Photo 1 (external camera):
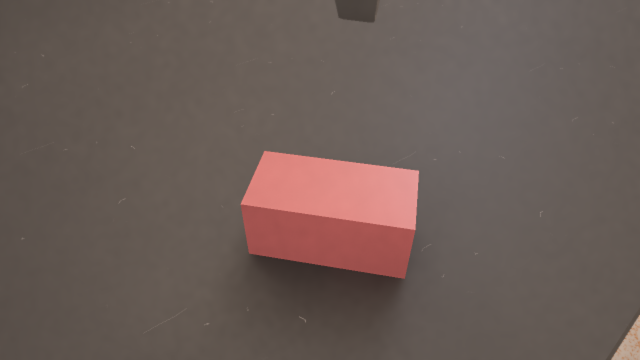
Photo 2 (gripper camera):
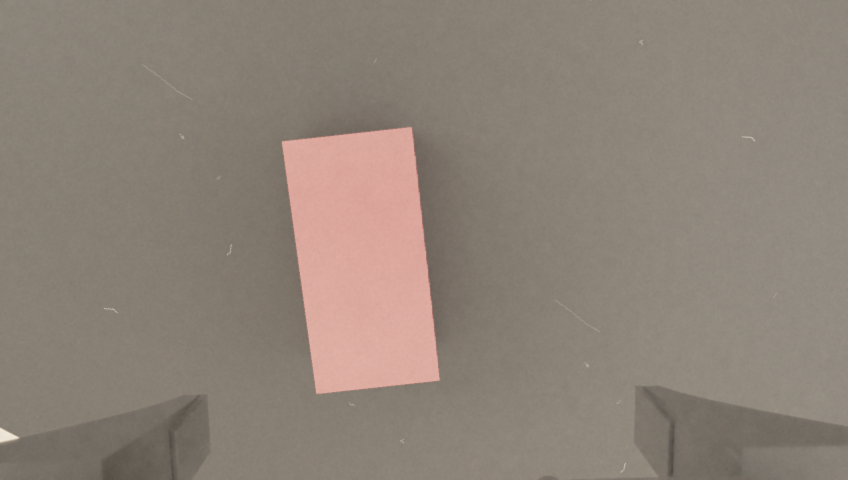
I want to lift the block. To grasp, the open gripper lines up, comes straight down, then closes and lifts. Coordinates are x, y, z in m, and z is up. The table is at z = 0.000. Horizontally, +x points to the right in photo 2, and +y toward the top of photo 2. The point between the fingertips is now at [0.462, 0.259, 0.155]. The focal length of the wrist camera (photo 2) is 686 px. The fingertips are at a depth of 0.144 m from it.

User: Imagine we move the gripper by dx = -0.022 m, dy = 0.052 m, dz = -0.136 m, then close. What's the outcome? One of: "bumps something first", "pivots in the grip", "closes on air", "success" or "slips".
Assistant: success

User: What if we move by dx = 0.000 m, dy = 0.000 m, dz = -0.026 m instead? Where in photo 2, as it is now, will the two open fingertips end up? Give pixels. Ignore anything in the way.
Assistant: [241, 380] and [600, 373]

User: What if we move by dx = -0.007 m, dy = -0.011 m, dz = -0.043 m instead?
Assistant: [233, 397] and [558, 391]

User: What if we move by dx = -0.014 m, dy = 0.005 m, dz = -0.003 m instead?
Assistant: [144, 395] and [564, 387]
